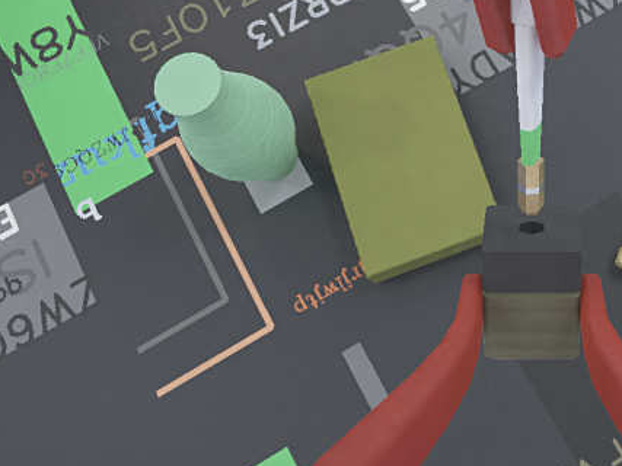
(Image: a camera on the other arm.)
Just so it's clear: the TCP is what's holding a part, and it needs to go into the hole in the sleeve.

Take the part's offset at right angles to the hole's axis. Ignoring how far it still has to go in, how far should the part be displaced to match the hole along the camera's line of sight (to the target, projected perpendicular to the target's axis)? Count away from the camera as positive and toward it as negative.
+4.4 mm
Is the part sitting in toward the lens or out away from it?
in
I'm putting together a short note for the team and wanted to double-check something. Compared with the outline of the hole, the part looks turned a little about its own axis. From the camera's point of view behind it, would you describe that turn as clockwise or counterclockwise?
Clockwise
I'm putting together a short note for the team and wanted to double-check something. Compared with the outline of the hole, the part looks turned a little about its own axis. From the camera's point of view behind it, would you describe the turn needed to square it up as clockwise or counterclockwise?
Counterclockwise
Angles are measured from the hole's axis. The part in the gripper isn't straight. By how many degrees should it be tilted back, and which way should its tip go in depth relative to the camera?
5.2°, tip toward the camera
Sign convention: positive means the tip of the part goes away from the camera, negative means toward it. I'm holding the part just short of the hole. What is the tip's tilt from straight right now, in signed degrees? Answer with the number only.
5.2
